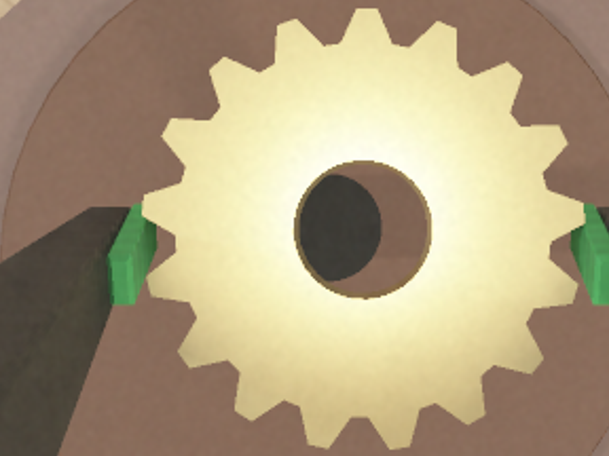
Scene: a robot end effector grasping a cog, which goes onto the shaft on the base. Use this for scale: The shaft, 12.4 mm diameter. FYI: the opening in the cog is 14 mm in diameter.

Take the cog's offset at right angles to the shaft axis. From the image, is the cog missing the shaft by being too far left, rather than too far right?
No
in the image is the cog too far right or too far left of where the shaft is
too far right
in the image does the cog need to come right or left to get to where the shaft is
left
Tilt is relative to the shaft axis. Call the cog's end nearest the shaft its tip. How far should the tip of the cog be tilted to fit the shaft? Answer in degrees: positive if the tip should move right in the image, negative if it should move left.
-9°
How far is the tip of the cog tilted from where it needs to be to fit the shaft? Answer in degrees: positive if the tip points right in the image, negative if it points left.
+9°
